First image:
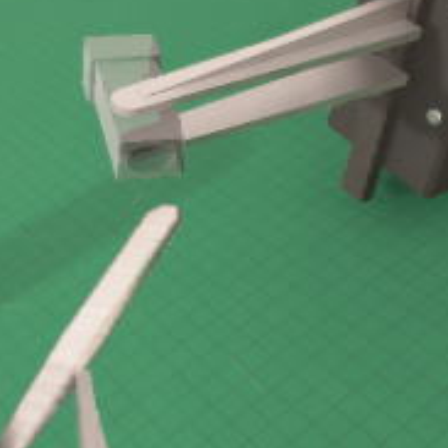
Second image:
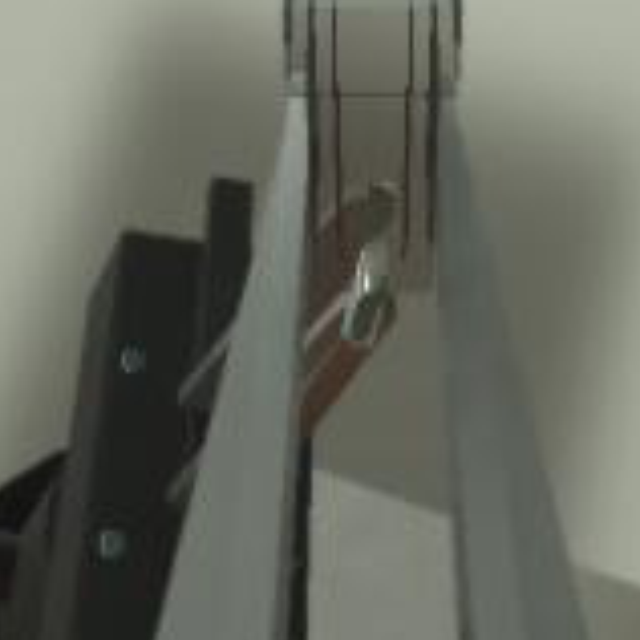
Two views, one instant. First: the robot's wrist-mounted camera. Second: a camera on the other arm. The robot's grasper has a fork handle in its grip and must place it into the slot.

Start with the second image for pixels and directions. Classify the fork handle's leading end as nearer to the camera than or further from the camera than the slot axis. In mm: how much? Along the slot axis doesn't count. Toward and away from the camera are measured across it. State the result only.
0 mm
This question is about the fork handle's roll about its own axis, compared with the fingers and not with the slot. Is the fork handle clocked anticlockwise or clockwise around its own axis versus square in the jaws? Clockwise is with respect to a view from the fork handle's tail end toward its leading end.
Anticlockwise
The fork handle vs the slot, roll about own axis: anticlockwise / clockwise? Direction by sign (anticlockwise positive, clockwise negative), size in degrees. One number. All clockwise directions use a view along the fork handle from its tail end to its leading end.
17.2
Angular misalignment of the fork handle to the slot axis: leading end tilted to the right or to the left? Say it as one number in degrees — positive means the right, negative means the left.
-1.0
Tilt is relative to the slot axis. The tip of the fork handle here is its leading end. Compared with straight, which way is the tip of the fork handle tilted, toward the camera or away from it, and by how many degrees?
Toward the camera, 36.0°
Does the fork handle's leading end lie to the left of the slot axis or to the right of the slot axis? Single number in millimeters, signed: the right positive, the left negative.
-1
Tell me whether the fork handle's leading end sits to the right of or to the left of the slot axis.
Left
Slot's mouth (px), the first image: (152, 159)
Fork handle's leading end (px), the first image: (170, 209)
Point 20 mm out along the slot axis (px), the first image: (171, 213)
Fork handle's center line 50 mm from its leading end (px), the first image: (62, 370)
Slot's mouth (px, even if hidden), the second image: (372, 224)
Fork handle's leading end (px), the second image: (364, 315)
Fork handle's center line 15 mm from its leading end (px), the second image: (366, 299)
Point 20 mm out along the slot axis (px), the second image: (372, 318)
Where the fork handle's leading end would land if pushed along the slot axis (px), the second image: (363, 222)
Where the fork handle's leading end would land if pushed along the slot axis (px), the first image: (151, 156)
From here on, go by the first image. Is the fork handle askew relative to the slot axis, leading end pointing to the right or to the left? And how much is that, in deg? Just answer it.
Right, 34.0 deg
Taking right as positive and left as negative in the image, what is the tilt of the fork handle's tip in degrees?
34.0°
